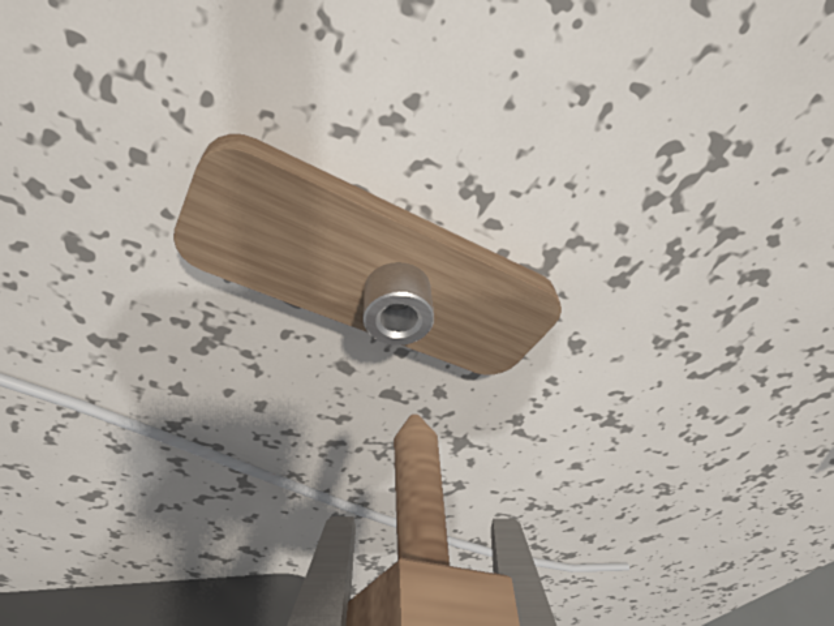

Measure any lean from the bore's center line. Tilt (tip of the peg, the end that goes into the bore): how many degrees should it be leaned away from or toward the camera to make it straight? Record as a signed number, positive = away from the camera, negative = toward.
3°

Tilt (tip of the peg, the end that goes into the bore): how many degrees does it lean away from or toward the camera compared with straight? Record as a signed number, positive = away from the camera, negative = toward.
-3°

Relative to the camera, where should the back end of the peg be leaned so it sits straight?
Toward the camera

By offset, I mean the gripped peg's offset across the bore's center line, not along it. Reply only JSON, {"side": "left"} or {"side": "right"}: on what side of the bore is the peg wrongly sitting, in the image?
{"side": "right"}

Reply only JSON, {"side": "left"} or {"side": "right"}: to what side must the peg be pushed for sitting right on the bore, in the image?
{"side": "left"}

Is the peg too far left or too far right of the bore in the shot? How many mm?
Right, 2 mm
